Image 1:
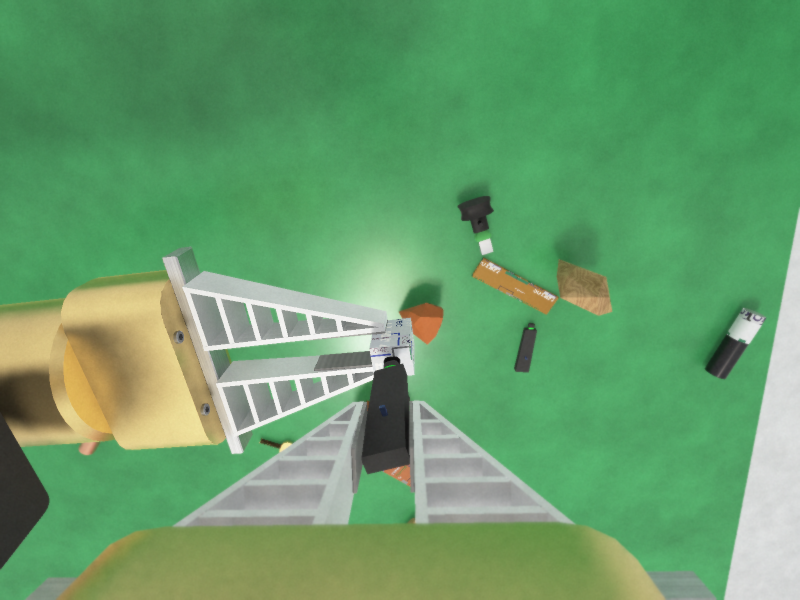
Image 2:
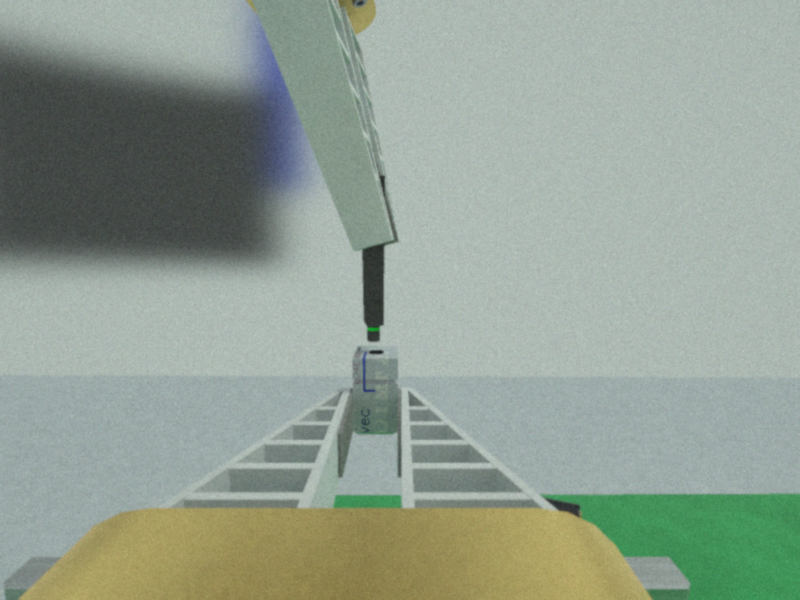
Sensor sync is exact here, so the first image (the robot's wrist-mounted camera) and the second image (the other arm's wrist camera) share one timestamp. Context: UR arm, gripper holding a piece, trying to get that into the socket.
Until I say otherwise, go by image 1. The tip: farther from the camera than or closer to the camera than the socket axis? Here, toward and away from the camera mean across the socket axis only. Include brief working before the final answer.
Image 1: tip at [391, 365], socket at [392, 361]
Image 2: tip at [373, 340], socket at [376, 352]
Let g be the gap along the axis, d the offset away from image 1's camera, and s the offset to the right in image 1
s ≈ -0.2 mm
In image 1 it looks 1.2 mm out along the axis: 0.52 g + 0.86 d = 1.2
In image 2 it looks 3.6 mm out along the axis: 0.97 g - 0.07 d + 0.23 s = 3.6
Solving: g = 3.7 mm, d = -0.8 mm
Answer: closer
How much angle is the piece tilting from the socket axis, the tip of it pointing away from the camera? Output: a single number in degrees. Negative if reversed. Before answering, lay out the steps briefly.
If it were straight, the piece would be seen about 32° from end-on
It's seen about 31° from end-on
Its tail end leans 32 - 31 = 1° closer to the camera, so its tip points farther from the camera
Answer: 1
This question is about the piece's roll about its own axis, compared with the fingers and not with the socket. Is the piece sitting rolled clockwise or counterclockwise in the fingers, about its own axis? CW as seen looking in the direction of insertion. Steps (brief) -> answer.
Across its tip, its midline runs from [383, 367] to [398, 363]
Square in the fingers, that would run from [383, 365] to [399, 364]
So it's rolled about 16° counterclockwise
Answer: counterclockwise
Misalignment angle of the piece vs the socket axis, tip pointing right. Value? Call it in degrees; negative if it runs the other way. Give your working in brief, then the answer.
Tip at [391, 365]
30 mm back along its center line: [388, 416]
If it were straight, that would be at [386, 417]
The difference has a component of 2.3 px right
At about 3.29 px/mm, that's 2.3 / 3.29 = 0.7 mm
Its tail end leans asin(0.7 / 30) = 1° that way, so its tip points left
Answer: -1
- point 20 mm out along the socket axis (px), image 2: [375, 287]
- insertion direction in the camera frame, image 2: [0.00, 0.99, 0.12]
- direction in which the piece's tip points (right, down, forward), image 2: [0.00, 0.99, 0.10]
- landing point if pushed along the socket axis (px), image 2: [373, 352]
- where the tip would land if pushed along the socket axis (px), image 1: [391, 359]
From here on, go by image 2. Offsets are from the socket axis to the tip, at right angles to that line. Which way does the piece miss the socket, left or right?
left
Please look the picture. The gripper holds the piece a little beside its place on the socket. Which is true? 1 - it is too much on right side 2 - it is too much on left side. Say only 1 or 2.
2
